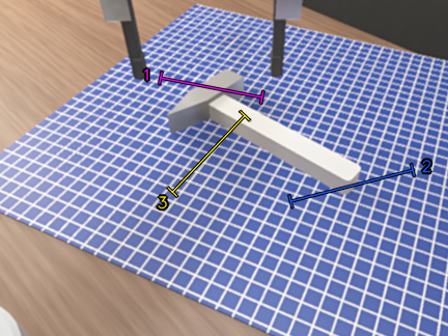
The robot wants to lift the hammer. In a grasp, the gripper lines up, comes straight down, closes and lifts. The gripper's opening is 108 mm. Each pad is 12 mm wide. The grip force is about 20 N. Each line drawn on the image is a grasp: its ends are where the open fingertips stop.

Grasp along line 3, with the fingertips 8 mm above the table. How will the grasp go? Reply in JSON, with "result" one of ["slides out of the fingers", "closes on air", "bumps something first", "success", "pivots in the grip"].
{"result": "bumps something first"}
